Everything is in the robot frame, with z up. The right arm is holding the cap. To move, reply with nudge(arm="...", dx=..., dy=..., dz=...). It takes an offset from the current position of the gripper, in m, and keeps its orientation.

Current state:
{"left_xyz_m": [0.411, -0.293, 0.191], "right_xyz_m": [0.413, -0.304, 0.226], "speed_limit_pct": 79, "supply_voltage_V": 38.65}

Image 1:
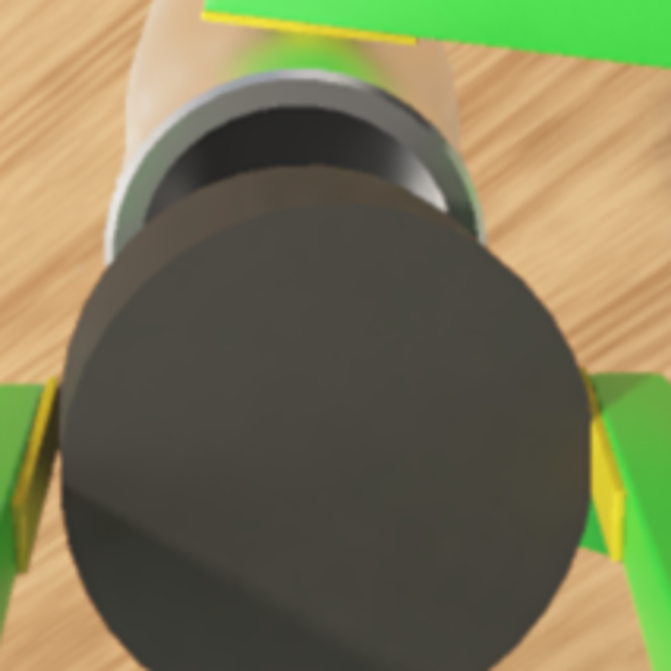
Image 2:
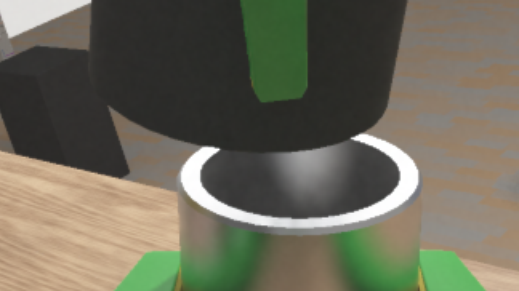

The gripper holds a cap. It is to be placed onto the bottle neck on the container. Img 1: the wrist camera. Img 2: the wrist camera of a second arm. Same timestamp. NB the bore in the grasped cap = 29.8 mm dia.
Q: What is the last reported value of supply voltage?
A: 38.65 V
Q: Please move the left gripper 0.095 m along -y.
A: nudge(arm="left", dx=0.000, dy=-0.095, dz=0.000)
